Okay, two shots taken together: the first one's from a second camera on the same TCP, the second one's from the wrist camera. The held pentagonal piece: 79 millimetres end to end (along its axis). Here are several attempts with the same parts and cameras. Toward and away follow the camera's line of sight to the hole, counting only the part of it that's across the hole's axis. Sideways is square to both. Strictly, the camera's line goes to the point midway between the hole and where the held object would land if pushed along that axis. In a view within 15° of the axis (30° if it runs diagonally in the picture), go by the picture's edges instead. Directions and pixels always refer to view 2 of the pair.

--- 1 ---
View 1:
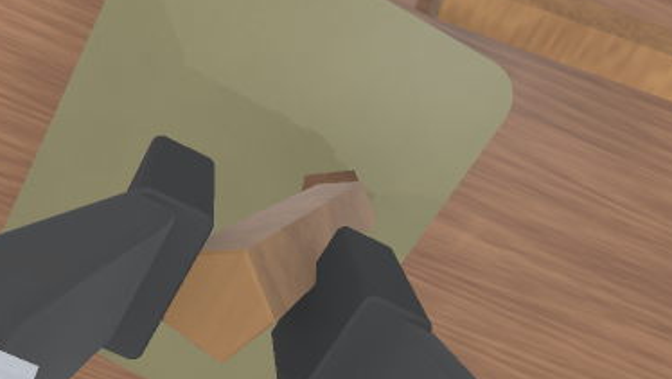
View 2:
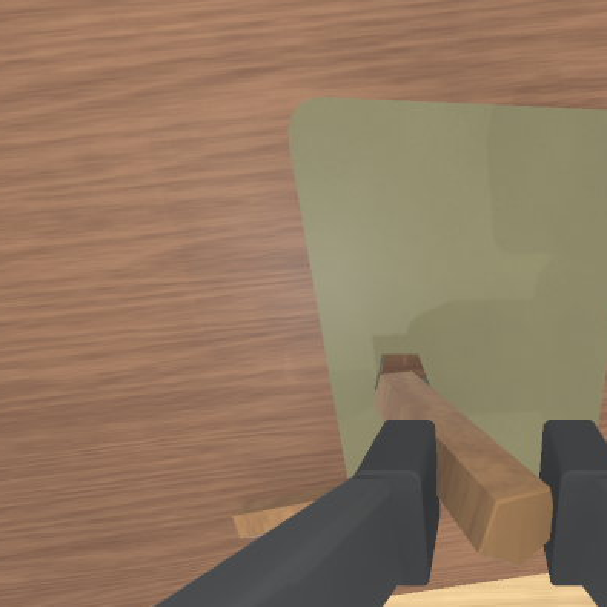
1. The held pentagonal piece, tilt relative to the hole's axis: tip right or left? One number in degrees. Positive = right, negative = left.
-19
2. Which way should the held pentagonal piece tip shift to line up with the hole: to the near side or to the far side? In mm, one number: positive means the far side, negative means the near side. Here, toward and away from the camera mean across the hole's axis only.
-2
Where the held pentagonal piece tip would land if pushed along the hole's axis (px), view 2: x=400, y=385
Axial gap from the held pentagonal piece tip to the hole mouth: 10 mm

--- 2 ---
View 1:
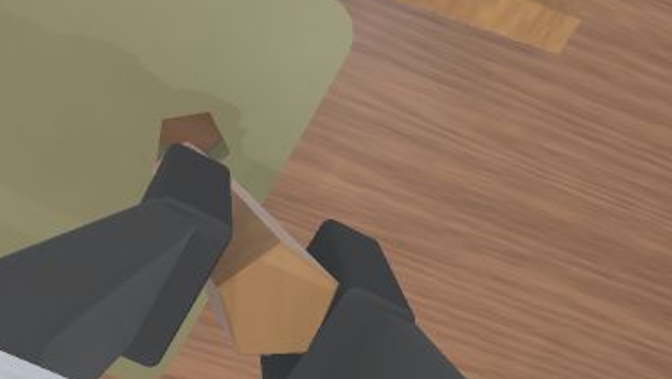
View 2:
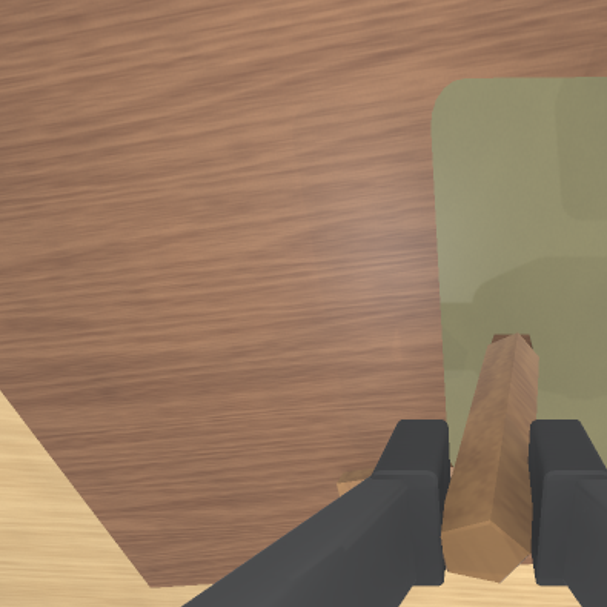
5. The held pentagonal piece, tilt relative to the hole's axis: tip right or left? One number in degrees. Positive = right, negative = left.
5
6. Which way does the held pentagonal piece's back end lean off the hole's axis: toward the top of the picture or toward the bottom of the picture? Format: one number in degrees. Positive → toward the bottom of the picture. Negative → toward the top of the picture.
9
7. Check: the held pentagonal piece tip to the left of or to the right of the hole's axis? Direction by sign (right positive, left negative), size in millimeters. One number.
0
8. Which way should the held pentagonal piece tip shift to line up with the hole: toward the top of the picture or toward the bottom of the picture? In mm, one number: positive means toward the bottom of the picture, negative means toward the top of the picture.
4
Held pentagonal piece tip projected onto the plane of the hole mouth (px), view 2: x=510, y=347
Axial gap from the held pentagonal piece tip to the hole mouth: 13 mm

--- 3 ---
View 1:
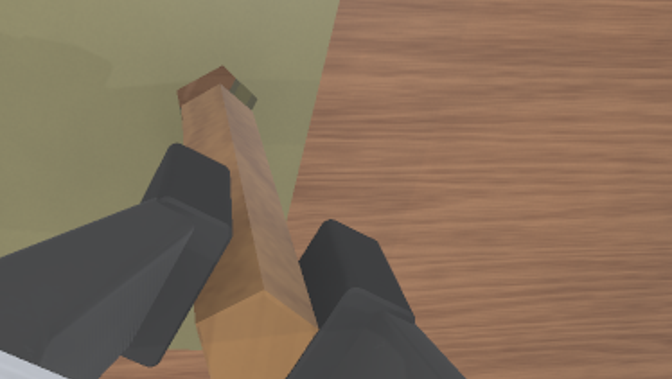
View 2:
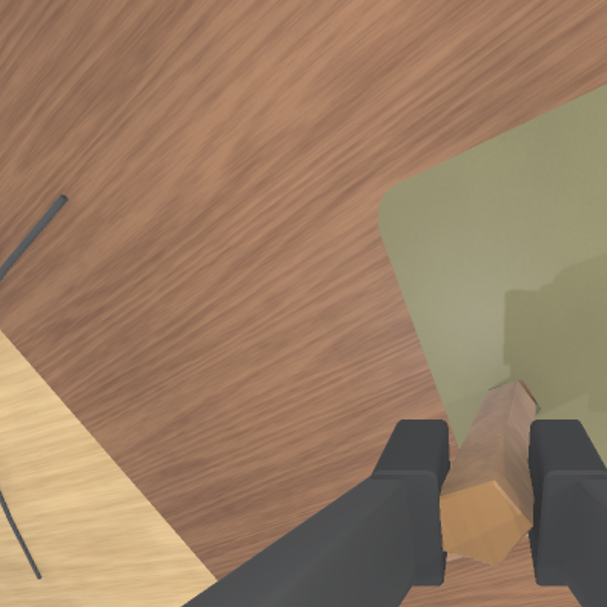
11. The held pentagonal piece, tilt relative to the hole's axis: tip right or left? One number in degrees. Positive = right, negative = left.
-3
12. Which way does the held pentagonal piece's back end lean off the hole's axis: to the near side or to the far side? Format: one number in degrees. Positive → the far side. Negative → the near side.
-5
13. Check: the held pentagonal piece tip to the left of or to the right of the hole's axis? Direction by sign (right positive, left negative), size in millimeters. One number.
-1
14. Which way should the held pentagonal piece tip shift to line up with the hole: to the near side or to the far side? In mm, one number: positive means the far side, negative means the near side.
1
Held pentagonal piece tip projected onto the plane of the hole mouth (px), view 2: x=510, y=402
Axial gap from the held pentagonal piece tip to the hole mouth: 3 mm

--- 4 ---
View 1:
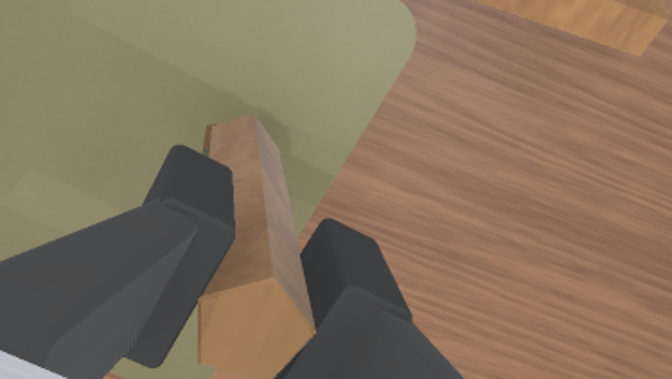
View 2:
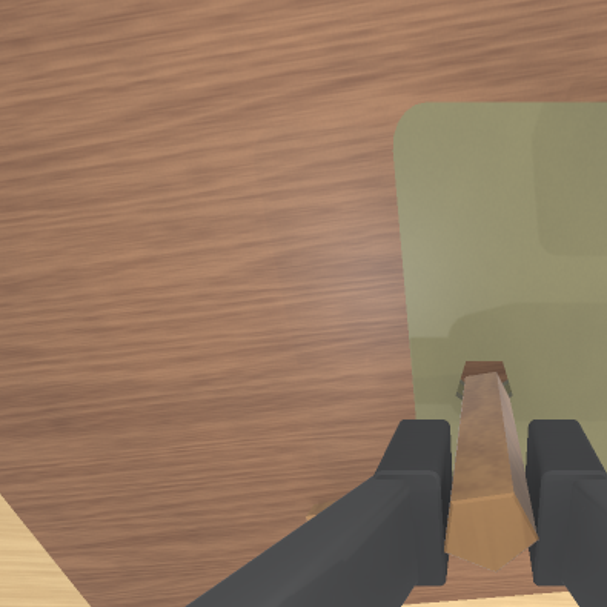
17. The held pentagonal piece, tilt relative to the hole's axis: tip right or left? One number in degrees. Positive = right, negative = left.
0
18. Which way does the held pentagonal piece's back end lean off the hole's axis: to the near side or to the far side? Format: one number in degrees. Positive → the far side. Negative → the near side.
-1
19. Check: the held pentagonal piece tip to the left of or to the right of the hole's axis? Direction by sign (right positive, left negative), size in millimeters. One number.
0
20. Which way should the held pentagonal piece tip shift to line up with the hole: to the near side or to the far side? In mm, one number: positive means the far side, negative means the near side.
-2
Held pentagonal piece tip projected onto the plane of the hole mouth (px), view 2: x=484, y=393
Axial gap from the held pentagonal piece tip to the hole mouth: 1 mm
